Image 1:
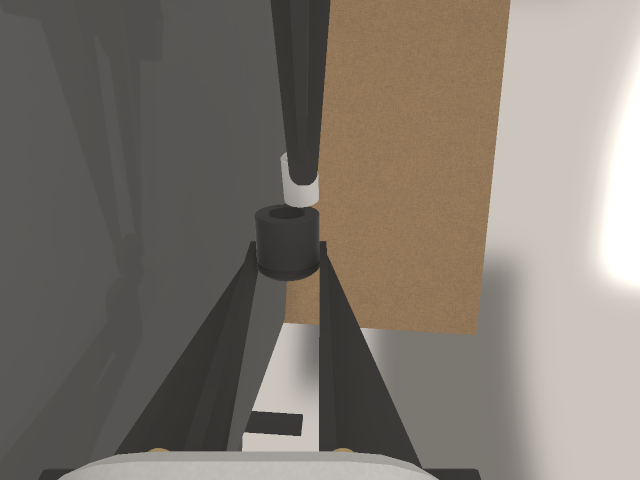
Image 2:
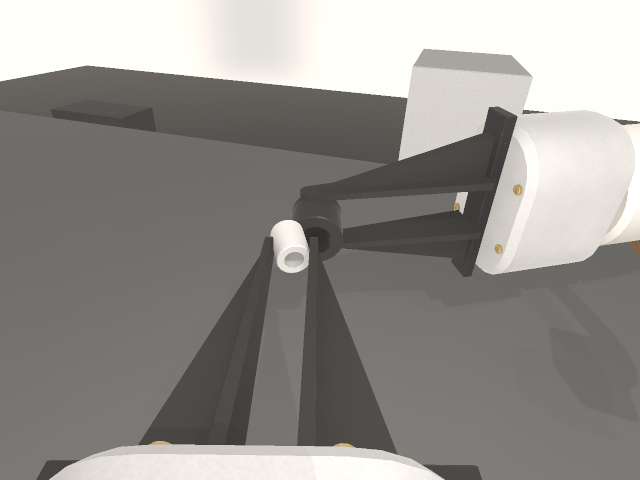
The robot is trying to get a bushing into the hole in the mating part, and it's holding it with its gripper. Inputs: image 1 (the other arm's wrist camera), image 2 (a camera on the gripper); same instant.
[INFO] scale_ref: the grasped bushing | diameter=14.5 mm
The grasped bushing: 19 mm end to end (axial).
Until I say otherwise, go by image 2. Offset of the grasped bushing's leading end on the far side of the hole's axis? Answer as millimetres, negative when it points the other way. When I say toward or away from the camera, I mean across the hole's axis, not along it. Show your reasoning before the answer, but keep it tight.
Image 2: leading end at [286, 233], hole at [315, 240]
Image 1: leading end at [301, 198], hole at [287, 212]
Let g be the gap along the axis, d the offset away from image 2's camera, and s the offset to the right in image 2
s ≈ -13.0 mm
In image 2 it looks -2.6 mm out along the axis: 0.57 g + 0.82 d + 0.05 s = -2.6
In image 1 it looks 5.8 mm out along the axis: 0.95 g + 0.05 d - 0.3 s = 5.8
Solving: g = 2.2 mm, d = -3.9 mm
So: -3.9
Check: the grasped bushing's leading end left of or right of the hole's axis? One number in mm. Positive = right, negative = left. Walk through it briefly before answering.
Leading end at [286, 233], hole at [315, 240]
Gap along the axis ≈ 2.3 mm
Pushed straight in, it lands at [287, 230]
Its miss has a component of 28.9 px left
Scale that way ≈ 2.23 px/mm
Offset = 28.9 / 2.23 = 13.0 mm
So: -13.0
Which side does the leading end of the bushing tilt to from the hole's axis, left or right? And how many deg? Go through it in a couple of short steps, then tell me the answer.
Leading end at [286, 233]
10 mm back along its center line: [290, 247]
If it were straight, that would be at [285, 246]
The difference has a component of 5.6 px right
At about 2.38 px/mm, that's 5.6 / 2.38 = 2.4 mm
Its tail end leans asin(2.4 / 10) = 14° that way, so its leading end points left
So: 14° left
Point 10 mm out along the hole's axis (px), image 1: [286, 187]
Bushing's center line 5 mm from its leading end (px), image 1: [301, 187]
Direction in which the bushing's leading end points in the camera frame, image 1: [0.03, 0.82, 0.57]
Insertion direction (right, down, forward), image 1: [0.00, 0.93, 0.37]
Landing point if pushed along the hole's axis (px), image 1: [301, 203]
